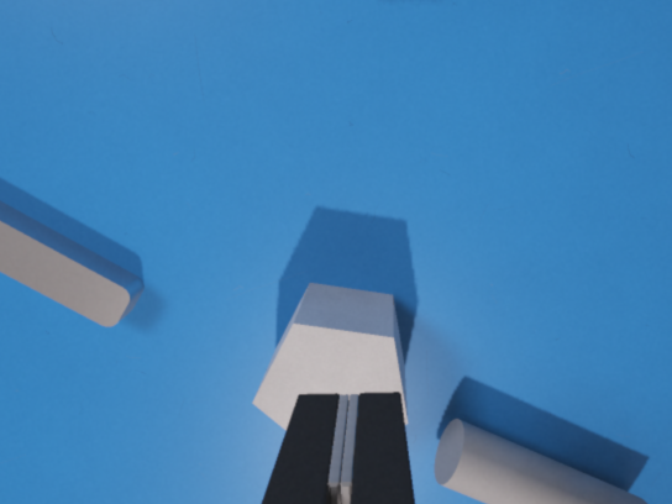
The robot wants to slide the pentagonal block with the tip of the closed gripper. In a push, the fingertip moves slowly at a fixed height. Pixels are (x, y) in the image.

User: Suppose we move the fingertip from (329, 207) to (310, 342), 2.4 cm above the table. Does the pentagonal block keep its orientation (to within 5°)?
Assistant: No.

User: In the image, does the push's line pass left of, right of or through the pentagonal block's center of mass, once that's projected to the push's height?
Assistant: Left of it

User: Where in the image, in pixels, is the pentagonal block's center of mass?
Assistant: (339, 363)
